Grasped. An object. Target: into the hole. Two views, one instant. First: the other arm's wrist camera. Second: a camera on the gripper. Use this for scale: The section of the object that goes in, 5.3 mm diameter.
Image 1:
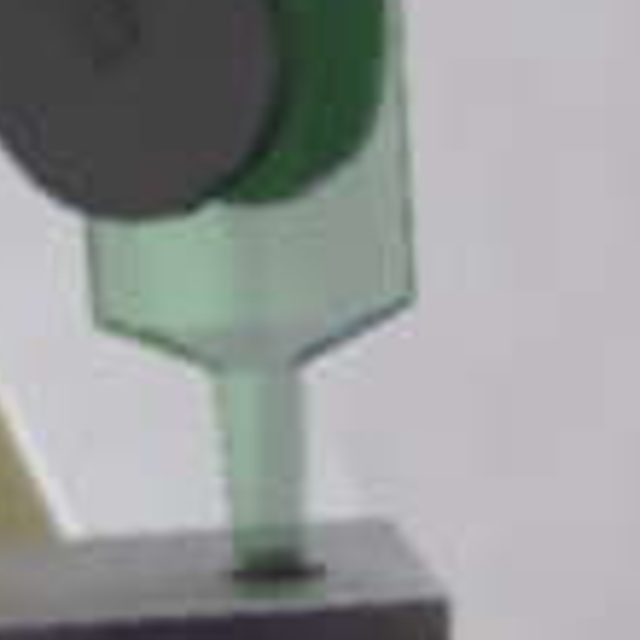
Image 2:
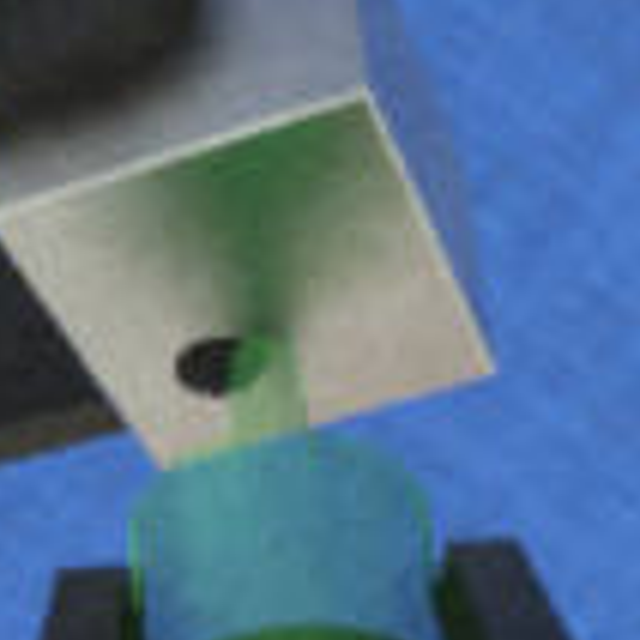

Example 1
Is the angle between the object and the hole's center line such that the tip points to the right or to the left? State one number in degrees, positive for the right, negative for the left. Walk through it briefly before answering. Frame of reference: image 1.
Tip at (270, 555)
20 mm back along its center line: (247, 208)
If it were straight, that would be at (251, 207)
The difference has a component of 4.6 px to the left
At about 17.6 px/mm, that's 4.6 / 17.6 = 0.3 mm
Its rear end leans asin(0.3 / 20) = 1° that way, so its tip points to the right
Answer: 1
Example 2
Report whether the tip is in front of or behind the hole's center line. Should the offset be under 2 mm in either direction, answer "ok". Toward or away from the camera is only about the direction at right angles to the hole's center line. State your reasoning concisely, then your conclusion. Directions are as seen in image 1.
Image 1: tip at (270, 555), hole at (277, 572)
Image 2: tip at (263, 357), hole at (218, 367)
Let g be the gap along the axis, d the offset away from image 1's camera, and s the offset to the right in image 1
s ≈ -0.3 mm
In image 1 it looks 1.1 mm out along the axis: 0.98 g + 0.19 d = 1.1
In image 2 it looks 3.0 mm across the axis (right is positive): 0.96 d + 0.28 s = 3.0
Solving: g = 0.5 mm, d = 3.2 mm
Answer: Behind
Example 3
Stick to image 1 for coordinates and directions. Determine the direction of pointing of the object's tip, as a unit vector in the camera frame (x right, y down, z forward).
[0.07, 0.96, 0.26]
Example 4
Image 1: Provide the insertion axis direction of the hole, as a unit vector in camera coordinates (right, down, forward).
[0.06, 0.96, 0.28]
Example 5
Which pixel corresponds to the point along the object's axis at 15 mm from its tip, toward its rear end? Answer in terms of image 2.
(280, 536)
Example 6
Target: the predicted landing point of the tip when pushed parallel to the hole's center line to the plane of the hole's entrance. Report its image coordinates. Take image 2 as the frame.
(263, 352)
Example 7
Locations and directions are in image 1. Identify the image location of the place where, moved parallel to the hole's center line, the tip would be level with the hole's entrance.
(270, 562)
